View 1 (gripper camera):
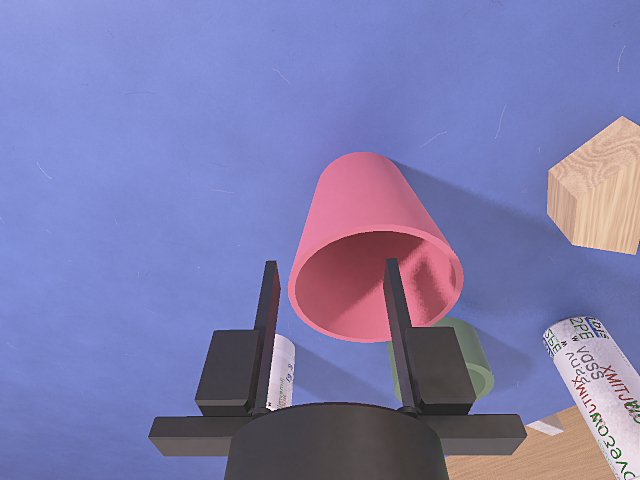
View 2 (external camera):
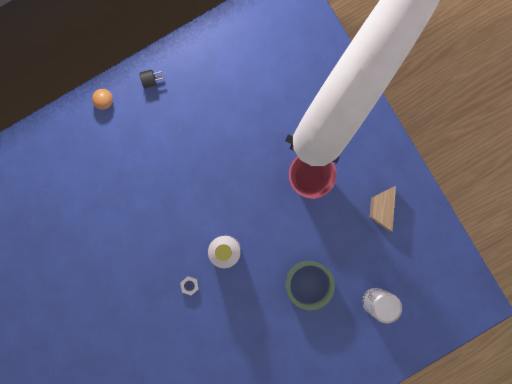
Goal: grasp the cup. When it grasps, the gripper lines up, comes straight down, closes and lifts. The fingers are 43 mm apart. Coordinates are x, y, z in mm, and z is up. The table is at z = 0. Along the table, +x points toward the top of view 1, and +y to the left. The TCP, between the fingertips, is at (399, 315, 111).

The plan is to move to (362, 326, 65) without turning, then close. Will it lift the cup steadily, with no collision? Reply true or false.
true
